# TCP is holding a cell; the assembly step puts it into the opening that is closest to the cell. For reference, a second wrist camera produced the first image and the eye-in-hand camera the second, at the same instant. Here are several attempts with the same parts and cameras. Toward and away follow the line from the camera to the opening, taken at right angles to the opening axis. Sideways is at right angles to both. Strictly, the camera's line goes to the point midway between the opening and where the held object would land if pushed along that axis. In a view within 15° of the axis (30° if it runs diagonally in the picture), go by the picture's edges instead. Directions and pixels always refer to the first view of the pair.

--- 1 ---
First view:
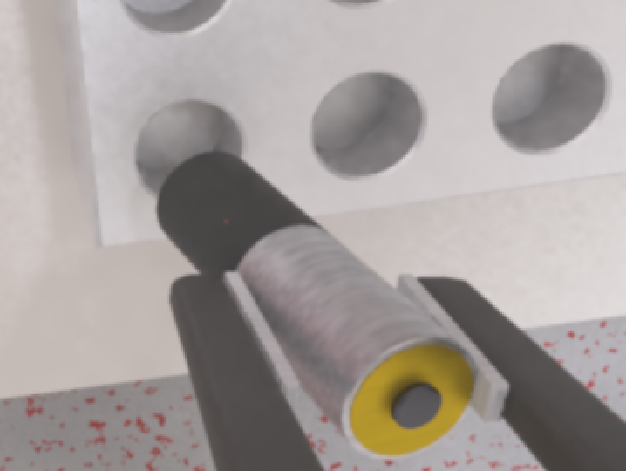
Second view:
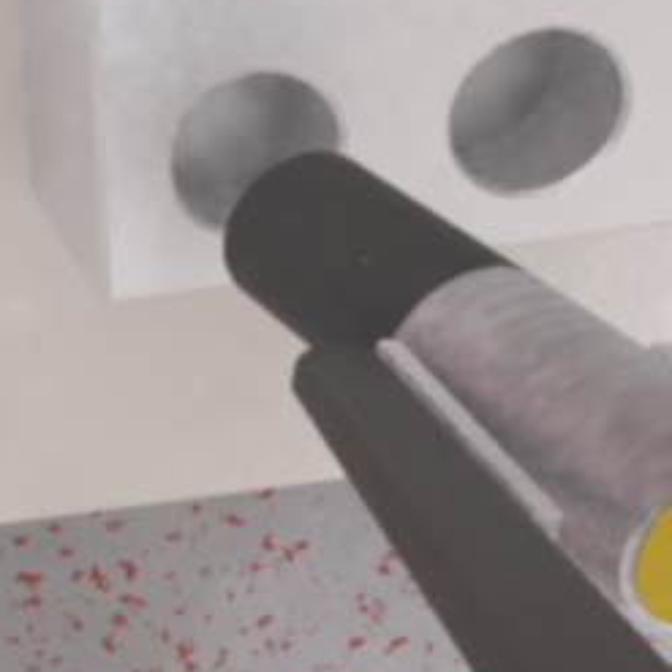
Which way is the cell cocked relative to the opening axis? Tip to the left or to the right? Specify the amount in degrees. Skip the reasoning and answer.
left, 8 degrees

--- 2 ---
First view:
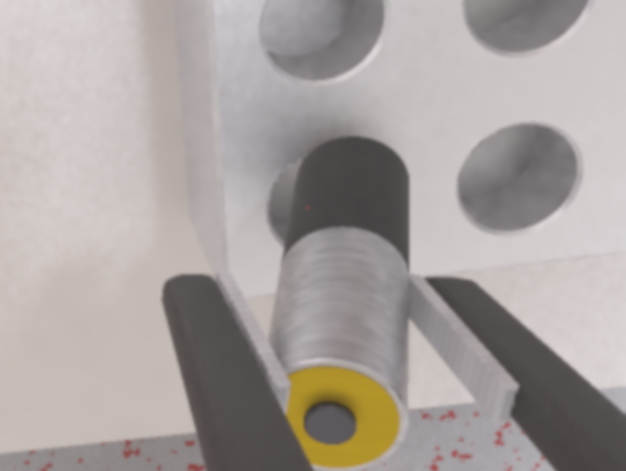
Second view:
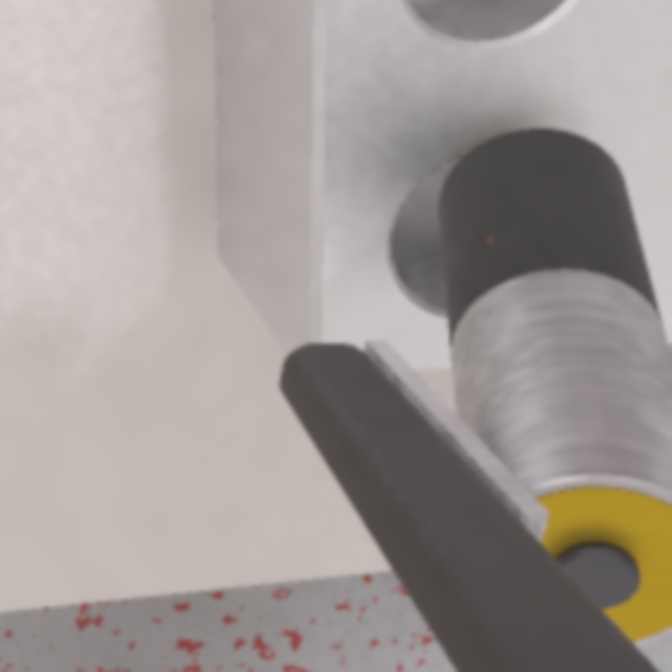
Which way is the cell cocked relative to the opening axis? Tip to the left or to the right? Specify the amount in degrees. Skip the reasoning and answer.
right, 17 degrees

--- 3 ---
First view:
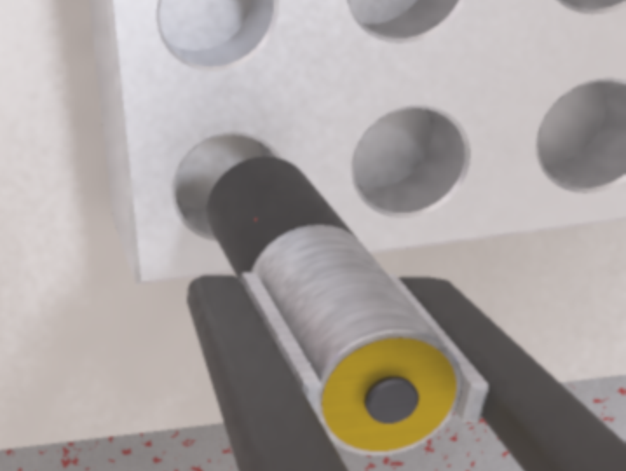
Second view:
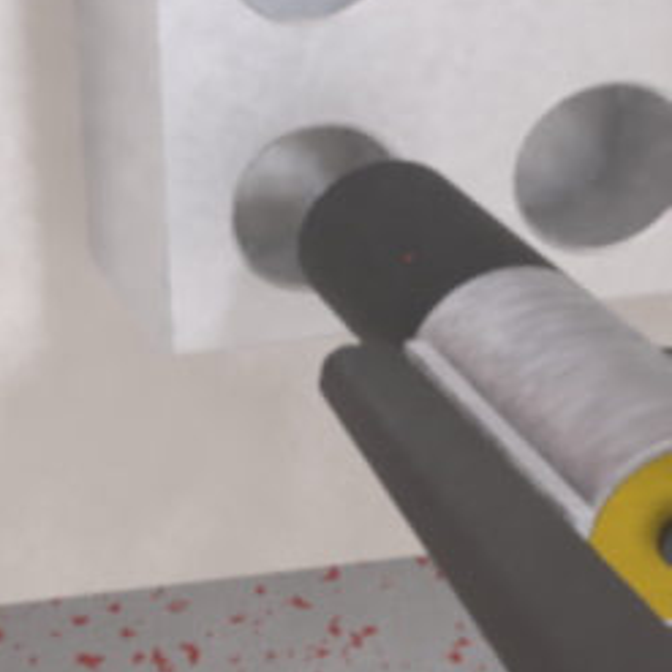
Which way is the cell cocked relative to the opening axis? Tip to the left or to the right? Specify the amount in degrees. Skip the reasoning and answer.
left, 2 degrees

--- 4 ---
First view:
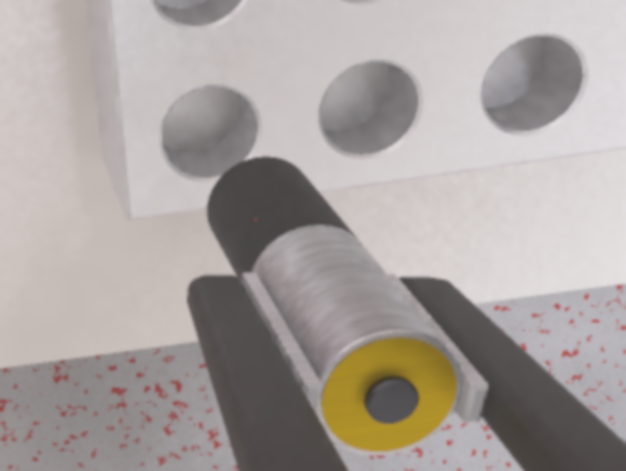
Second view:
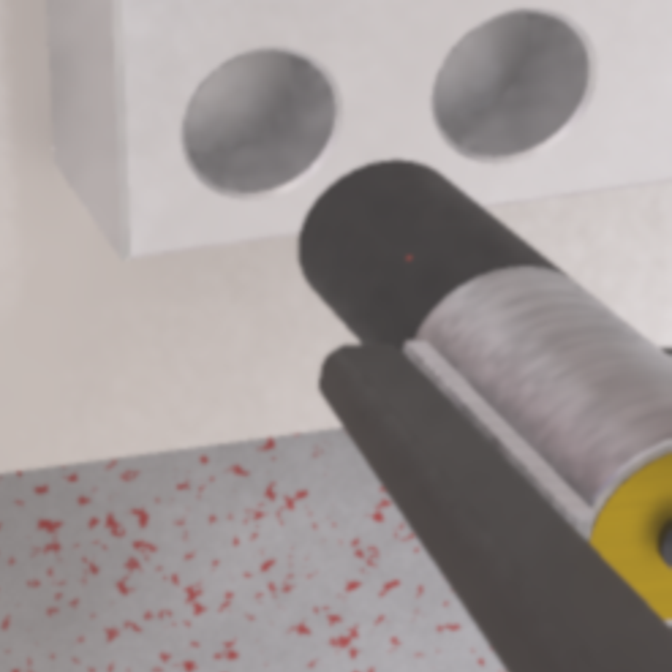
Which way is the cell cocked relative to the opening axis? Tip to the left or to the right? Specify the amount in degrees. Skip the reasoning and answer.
0 degrees

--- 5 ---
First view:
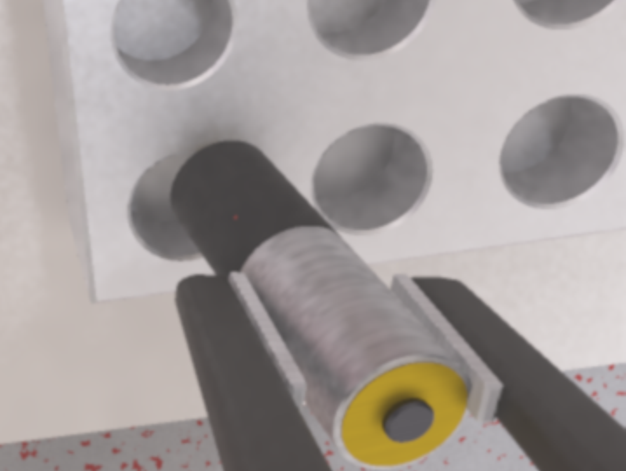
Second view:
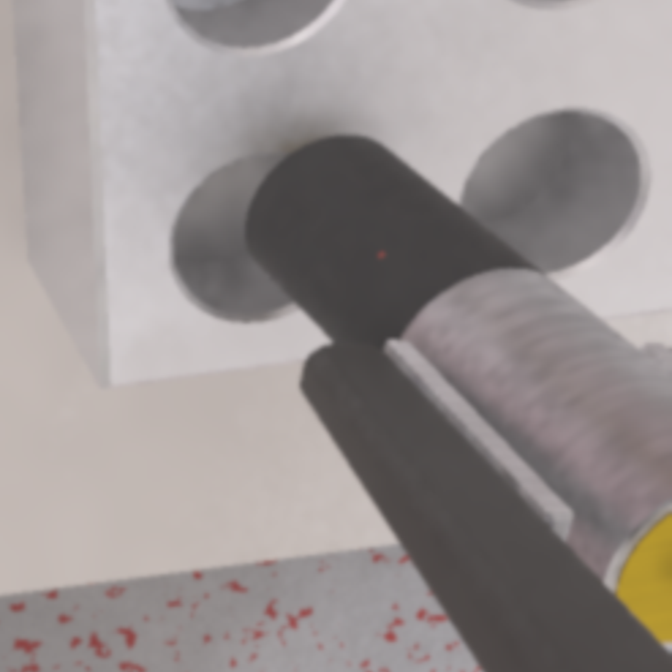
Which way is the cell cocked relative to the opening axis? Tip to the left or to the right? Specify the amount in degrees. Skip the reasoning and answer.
left, 4 degrees

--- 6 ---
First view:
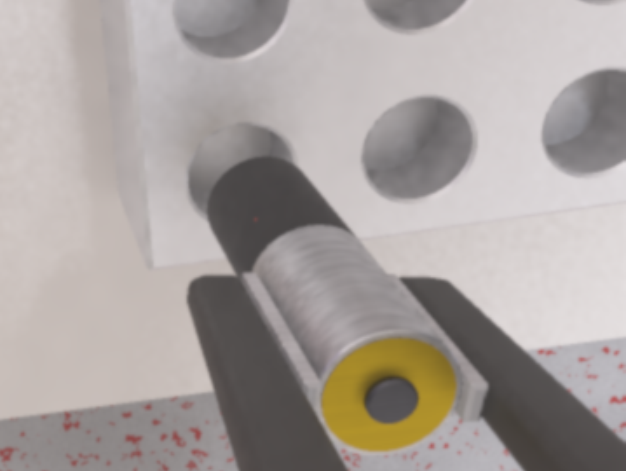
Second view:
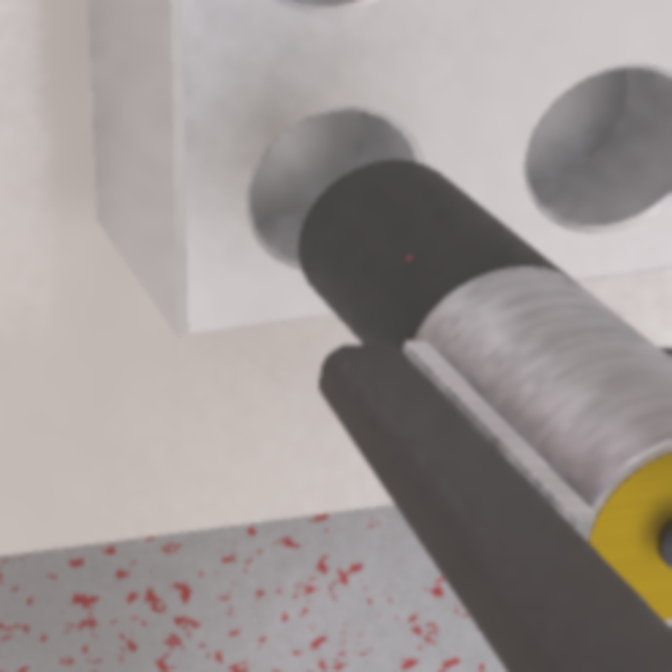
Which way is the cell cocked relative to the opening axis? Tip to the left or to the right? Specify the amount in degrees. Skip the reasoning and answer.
0 degrees
